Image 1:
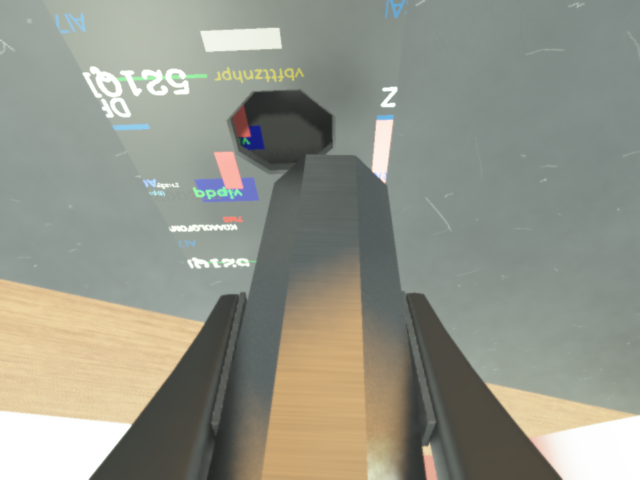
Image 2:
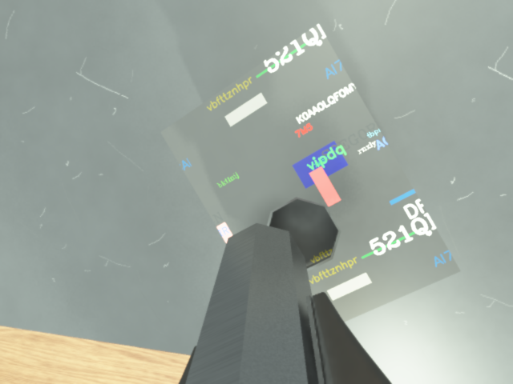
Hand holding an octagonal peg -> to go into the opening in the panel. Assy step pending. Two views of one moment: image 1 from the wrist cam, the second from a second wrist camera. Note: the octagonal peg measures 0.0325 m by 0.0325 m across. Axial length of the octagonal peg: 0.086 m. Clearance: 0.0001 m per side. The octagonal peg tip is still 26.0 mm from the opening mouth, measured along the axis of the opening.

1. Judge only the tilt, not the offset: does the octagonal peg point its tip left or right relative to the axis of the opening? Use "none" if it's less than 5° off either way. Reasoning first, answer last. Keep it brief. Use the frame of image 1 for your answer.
Tip at (330, 201)
50 mm back along its center line: (323, 344)
If it were straight, that would be at (334, 367)
The difference has a component of 13.5 px left
At about 4.57 px/mm, that's 13.5 / 4.57 = 3.0 mm
Its rear end leans asin(3.0 / 50) = 3° that way, so its tip points right
=> none

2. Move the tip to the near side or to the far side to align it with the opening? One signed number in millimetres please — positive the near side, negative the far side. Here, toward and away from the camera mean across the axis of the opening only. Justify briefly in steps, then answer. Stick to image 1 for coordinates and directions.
Image 1: tip at (330, 201), opening at (283, 136)
Image 2: tip at (262, 260), opening at (301, 235)
Let g be the gap along the axis, d the offset away from image 1's camera, and s the offset to the right in image 1
s ≈ 15.2 mm
In image 1 it looks 17.5 mm out along the axis: 0.65 g + 0.76 d - 0.06 s = 17.5
In image 2 it looks 14.1 mm out along the axis: 0.27 g - 0.77 d + 0.57 s = 14.1
Solving: g = 25.9 mm, d = 2.0 mm
=> 2.0

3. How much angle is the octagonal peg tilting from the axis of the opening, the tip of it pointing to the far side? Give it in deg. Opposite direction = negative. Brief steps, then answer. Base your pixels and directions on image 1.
If it were straight, the octagonal peg would be seen about 49° from end-on
It's seen about 37° from end-on
Its rear end leans 49 - 37 = 12° to the near side, so its tip points to the far side
=> 12
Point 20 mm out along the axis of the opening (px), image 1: (280, 180)
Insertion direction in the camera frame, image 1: [0.00, -0.81, 0.59]
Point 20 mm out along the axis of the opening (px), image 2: (298, 247)
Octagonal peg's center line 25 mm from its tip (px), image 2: (260, 296)
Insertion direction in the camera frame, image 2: [0.19, -0.14, 0.97]
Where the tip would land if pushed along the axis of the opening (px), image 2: (271, 242)
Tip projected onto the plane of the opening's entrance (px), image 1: (328, 142)
